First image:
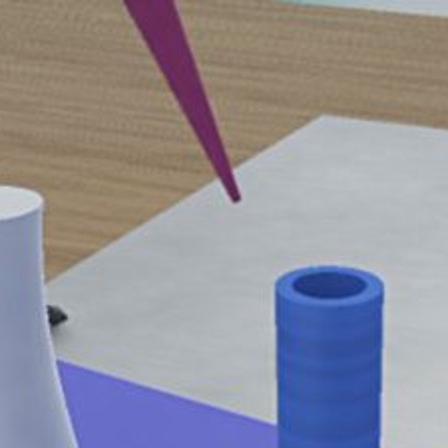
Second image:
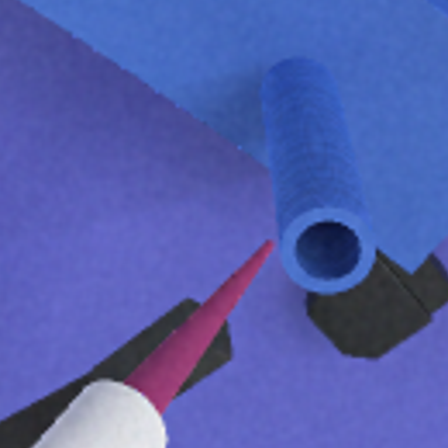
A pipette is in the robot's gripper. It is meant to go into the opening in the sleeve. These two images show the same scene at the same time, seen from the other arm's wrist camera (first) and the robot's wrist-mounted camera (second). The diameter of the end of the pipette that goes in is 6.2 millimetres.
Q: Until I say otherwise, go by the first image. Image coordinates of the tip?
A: [236, 199]

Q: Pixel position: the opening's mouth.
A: [329, 285]

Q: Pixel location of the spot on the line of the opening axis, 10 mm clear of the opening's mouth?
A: [329, 205]

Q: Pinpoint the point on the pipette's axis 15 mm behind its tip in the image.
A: [191, 97]

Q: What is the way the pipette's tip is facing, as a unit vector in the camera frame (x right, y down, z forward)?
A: [0.25, 0.59, 0.77]

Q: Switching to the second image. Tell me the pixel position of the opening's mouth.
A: [328, 250]

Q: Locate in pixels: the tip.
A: [270, 244]

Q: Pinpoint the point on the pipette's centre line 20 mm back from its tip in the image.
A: [200, 328]

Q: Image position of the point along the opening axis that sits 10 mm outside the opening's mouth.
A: [334, 287]

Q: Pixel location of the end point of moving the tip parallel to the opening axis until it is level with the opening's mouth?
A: [266, 206]

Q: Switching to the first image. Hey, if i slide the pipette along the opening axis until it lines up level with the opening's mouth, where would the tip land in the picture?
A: [239, 286]

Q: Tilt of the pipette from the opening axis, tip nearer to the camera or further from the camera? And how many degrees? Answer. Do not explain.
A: 23 degrees further

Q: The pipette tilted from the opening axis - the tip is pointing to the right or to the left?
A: Right
